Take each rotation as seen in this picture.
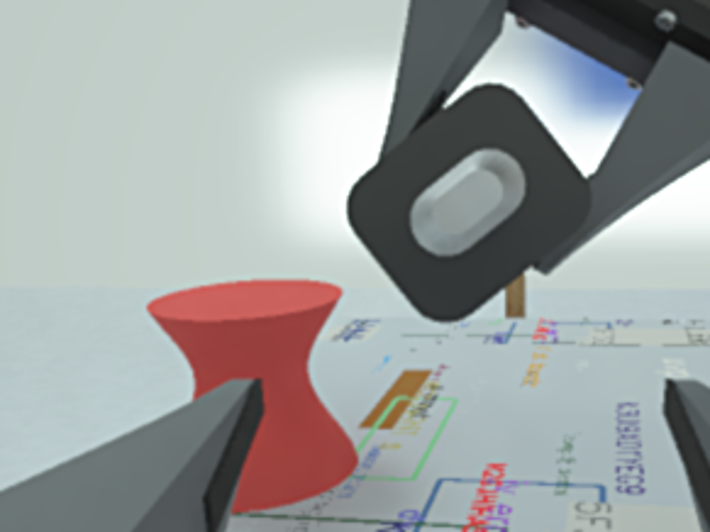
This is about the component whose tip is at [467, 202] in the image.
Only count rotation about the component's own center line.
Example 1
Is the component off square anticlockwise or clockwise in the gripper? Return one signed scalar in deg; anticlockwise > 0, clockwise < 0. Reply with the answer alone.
-21

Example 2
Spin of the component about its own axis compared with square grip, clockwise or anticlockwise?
Clockwise
